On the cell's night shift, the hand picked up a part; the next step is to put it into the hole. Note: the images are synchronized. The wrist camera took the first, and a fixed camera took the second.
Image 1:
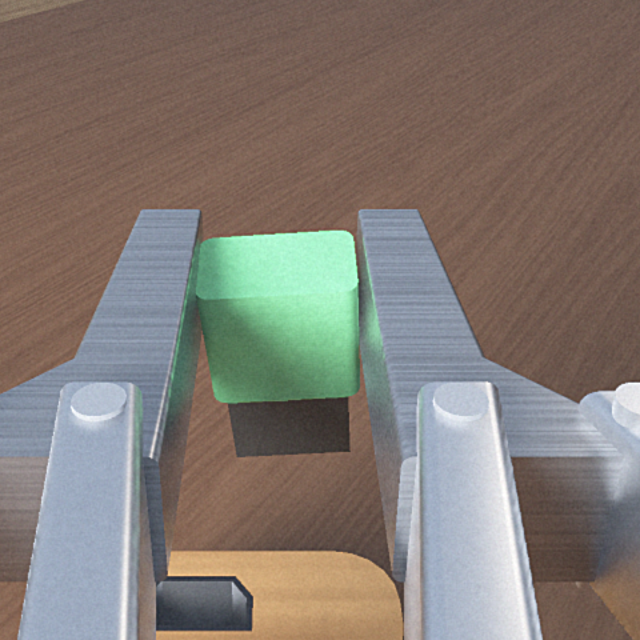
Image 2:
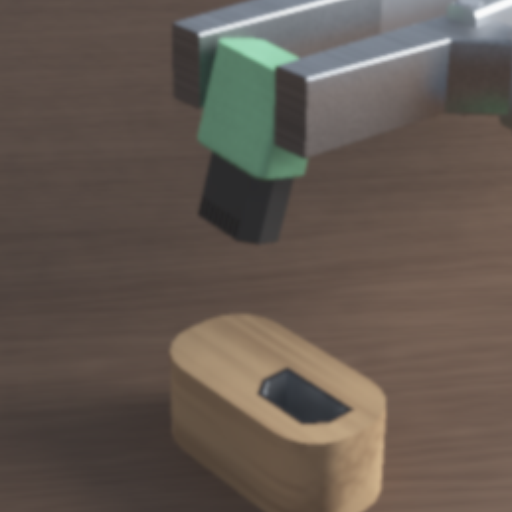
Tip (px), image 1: (293, 432)
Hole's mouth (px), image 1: (194, 602)
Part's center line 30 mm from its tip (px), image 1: (277, 279)
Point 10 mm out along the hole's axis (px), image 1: (191, 557)
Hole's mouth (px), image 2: (299, 398)
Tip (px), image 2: (233, 226)
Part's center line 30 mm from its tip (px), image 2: (270, 71)
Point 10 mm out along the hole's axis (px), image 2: (301, 352)
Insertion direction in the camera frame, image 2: [-0.02, 0.91, 0.42]
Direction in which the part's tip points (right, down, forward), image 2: [-0.23, 0.92, 0.32]
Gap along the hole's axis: 31 mm
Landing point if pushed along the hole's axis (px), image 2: (232, 370)
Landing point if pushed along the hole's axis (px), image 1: (291, 584)
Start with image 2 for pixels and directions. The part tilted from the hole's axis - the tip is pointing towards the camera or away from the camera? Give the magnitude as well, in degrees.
Towards, 5°
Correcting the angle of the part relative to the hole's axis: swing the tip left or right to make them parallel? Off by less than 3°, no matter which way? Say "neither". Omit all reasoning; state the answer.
Right
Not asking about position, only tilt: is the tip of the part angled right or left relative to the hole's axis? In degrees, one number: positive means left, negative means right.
+12
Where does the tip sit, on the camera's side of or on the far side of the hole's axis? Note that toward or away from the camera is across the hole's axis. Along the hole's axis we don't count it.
Far side
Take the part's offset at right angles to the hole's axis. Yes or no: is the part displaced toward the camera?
No
